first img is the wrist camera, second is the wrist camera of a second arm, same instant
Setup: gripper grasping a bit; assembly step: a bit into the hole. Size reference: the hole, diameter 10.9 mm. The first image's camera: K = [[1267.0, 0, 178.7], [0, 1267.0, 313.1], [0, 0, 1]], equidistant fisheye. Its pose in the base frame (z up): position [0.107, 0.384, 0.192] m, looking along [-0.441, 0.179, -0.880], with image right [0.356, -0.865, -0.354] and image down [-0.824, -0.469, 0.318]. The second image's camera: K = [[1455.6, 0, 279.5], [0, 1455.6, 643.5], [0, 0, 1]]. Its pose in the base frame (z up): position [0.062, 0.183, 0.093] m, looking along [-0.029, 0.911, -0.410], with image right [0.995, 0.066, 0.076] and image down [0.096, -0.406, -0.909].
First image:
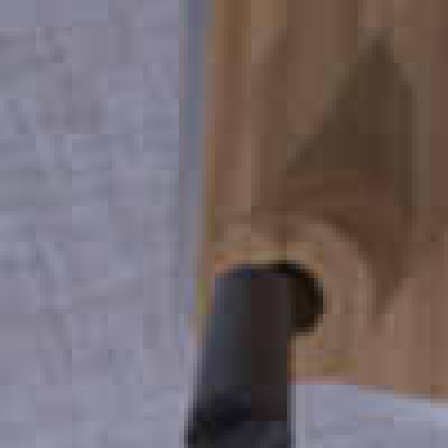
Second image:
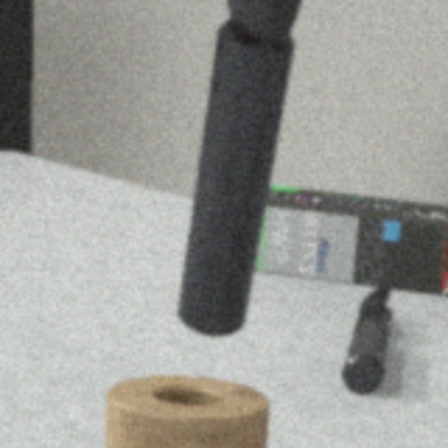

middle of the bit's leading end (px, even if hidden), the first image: [252, 300]
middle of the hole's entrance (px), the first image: [285, 299]
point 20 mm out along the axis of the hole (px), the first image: [239, 349]
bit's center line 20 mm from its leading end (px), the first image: [246, 355]
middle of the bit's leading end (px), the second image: [210, 323]
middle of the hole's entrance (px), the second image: [188, 395]
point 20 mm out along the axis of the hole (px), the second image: [195, 264]
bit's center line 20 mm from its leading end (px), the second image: [230, 199]
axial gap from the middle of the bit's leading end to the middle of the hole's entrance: 1.09 cm
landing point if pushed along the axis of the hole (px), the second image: [206, 392]
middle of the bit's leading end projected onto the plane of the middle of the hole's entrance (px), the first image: [276, 275]

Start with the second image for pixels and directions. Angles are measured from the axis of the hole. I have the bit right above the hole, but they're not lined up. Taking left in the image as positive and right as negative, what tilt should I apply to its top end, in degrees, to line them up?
5°

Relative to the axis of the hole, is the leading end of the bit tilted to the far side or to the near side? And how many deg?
15 degrees to the far side

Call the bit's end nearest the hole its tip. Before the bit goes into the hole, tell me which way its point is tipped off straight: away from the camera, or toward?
Away

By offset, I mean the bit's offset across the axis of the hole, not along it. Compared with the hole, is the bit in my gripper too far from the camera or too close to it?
It's too far from the camera.

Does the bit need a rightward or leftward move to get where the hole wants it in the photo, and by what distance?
Leftward, 2.7 mm

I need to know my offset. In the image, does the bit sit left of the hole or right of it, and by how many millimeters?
Right of it, 2.7 mm

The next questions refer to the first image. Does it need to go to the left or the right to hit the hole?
right

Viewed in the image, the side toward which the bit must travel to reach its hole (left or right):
Right
